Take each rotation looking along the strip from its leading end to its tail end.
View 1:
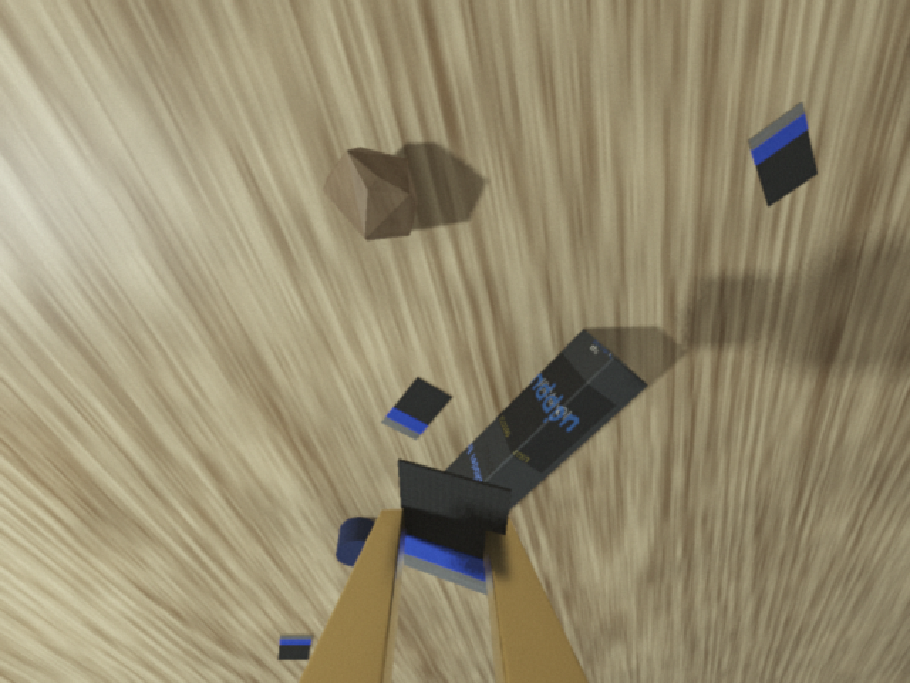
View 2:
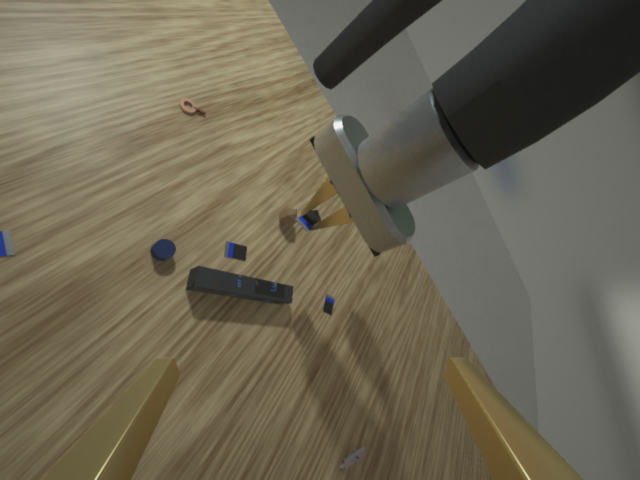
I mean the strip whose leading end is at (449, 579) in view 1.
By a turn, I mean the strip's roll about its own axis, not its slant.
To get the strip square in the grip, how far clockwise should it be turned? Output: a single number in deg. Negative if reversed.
19
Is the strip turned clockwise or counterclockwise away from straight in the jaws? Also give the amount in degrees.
Counterclockwise, 19°
